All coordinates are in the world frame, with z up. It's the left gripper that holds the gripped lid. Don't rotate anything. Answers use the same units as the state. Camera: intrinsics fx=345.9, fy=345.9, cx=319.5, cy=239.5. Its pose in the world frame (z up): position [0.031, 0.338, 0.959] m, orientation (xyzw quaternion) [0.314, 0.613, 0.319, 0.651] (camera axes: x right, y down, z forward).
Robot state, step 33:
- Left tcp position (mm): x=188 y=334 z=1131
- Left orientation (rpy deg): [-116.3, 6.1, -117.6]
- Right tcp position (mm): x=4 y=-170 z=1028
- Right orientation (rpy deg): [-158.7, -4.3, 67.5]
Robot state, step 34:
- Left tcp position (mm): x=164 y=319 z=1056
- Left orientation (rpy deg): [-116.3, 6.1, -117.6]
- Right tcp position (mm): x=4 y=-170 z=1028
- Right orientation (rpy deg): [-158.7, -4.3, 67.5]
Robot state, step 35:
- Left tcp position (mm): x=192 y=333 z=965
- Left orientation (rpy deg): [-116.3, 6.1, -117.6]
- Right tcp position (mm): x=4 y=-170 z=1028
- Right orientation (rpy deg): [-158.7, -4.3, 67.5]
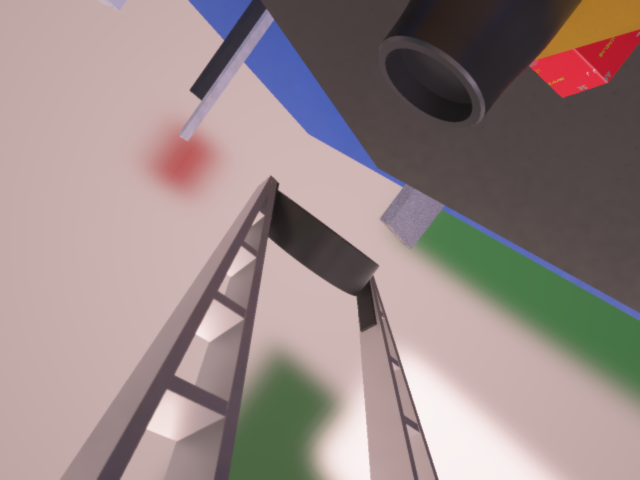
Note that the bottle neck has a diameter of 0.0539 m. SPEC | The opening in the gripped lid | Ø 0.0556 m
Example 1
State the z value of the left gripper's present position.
965 mm
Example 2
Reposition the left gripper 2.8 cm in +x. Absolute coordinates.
x=220 y=333 z=965
